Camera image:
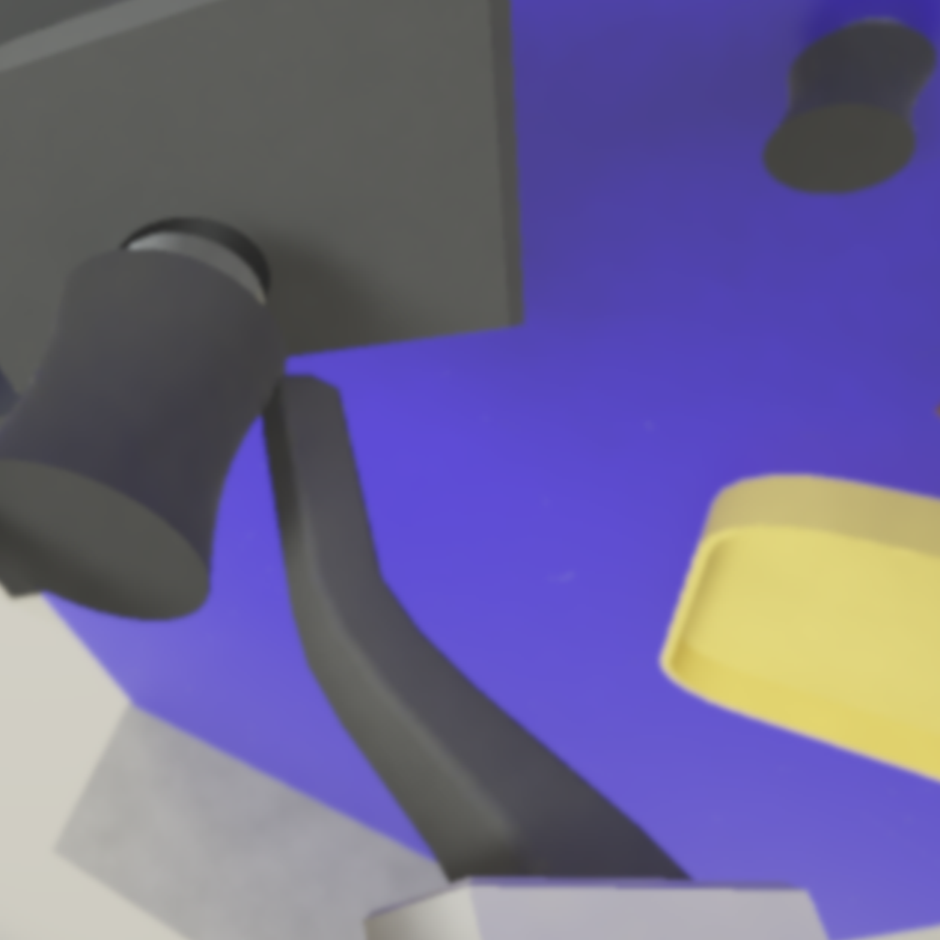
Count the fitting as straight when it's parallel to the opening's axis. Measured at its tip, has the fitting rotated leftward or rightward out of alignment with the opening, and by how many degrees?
Rightward, 12°
